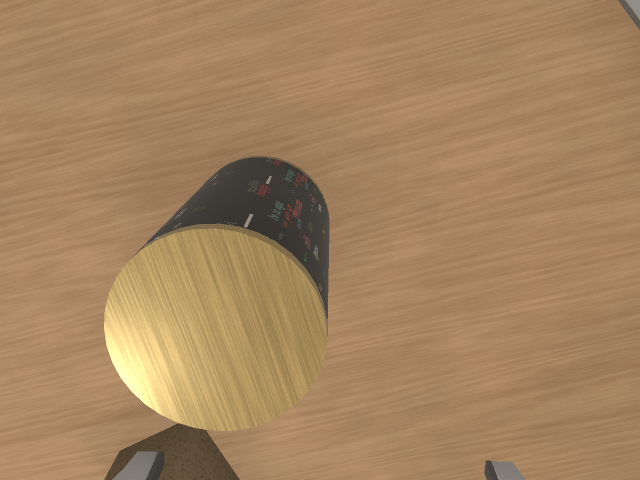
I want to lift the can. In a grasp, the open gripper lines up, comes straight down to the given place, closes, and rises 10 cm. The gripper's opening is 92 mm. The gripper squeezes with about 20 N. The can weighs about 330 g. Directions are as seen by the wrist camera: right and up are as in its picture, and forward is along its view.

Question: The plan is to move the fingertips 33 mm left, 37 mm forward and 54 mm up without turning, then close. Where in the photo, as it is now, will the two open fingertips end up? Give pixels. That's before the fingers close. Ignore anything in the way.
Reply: (97, 264) and (359, 270)

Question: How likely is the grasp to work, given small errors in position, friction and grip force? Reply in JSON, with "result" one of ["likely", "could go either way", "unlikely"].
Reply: {"result": "likely"}

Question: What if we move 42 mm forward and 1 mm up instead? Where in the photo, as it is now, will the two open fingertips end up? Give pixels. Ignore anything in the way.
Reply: (195, 410) and (451, 417)

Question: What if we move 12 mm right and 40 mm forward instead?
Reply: (226, 415) and (486, 422)

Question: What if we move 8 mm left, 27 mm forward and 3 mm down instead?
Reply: (163, 435) and (438, 443)

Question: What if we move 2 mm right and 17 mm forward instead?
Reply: (183, 437) and (474, 445)
